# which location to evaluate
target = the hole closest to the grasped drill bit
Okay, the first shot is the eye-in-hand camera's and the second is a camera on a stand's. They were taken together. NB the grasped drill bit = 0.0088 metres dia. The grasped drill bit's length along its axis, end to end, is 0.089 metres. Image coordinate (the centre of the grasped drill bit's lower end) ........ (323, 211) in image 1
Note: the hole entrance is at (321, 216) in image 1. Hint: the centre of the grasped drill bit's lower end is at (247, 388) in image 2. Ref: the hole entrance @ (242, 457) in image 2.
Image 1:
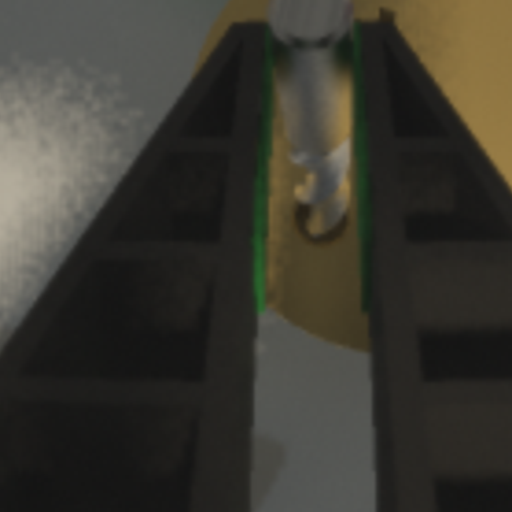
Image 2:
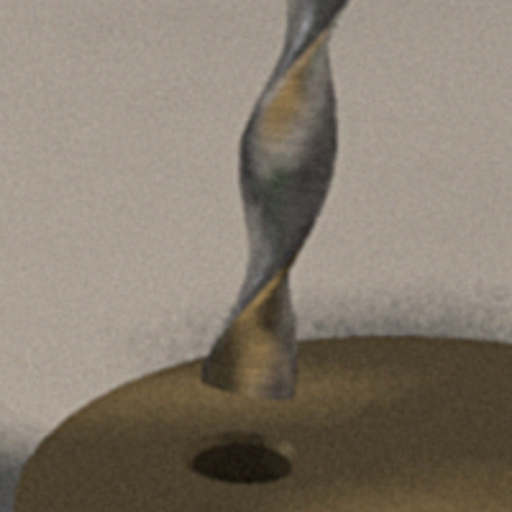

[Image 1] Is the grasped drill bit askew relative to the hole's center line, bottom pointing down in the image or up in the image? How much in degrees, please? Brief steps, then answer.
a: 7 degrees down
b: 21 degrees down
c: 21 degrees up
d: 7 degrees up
Bottom at (323, 211)
50 mm back along its center line: (317, 122)
If it were straight, that would be at (324, 166)
The difference has a component of 44.3 px up in the image
At about 7.63 px/mm, that's 44.3 / 7.63 = 5.8 mm
Its upper end leans asin(5.8 / 50) = 7° that way, so its bottom points down in the image
So: a
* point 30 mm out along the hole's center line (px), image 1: (322, 193)
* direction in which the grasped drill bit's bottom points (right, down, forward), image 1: [0.02, 0.37, 0.93]
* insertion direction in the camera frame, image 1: [0.01, 0.26, 0.96]
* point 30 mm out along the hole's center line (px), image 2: (260, 152)
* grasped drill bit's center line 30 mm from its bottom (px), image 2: (301, 75)
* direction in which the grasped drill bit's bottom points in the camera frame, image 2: [-0.18, 0.93, 0.31]
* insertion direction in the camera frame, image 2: [-0.08, 0.93, 0.37]
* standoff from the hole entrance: 7.1 mm
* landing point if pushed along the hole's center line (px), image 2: (243, 458)
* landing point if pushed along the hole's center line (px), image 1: (323, 216)
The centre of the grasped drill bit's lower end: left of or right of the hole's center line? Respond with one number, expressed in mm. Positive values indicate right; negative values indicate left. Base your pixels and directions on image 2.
+0.1
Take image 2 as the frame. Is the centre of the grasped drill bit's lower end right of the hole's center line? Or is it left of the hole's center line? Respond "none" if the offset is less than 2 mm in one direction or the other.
none
